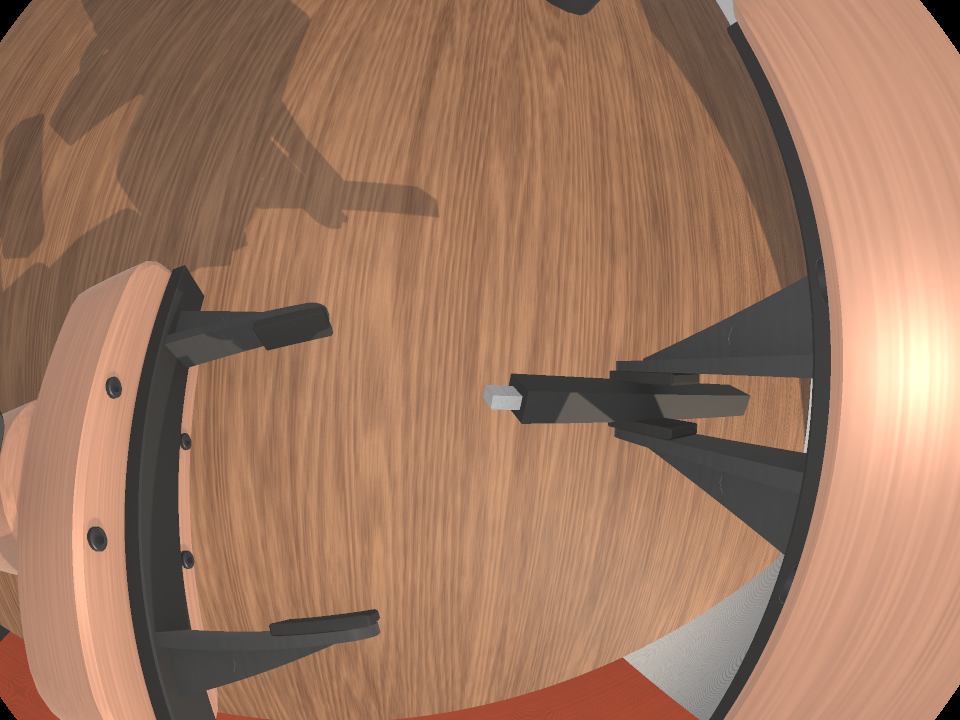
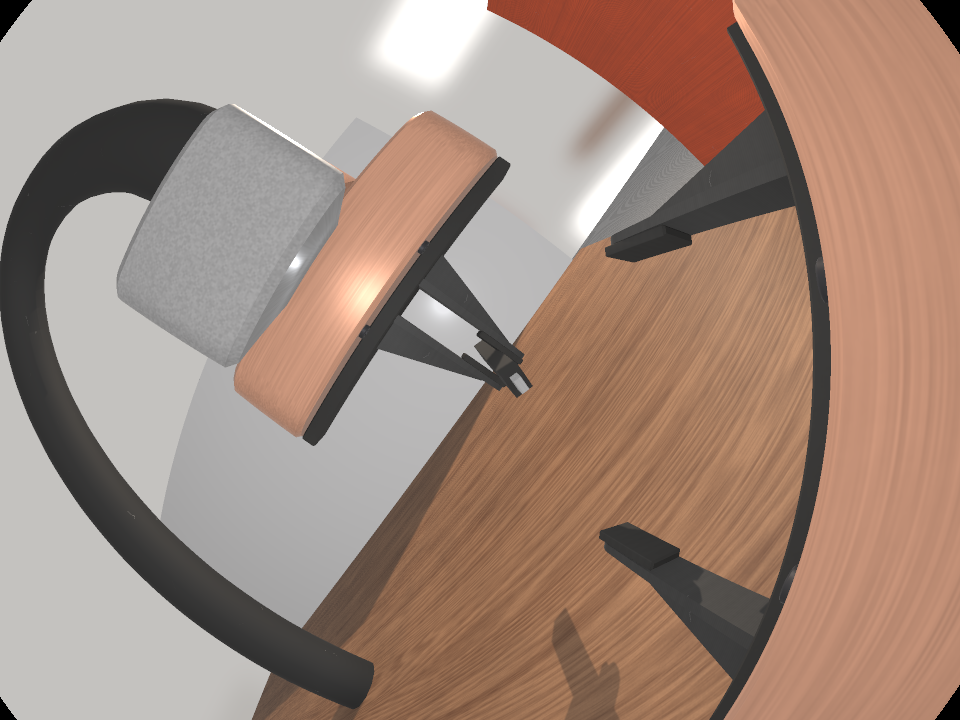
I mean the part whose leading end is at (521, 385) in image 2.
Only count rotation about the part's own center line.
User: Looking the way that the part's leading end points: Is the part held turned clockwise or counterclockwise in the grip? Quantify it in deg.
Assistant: Counterclockwise, 19 deg

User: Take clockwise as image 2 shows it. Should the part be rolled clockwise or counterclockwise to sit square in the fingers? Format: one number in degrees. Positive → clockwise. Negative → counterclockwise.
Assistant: -19

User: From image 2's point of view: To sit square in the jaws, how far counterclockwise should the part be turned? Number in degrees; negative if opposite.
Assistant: 19
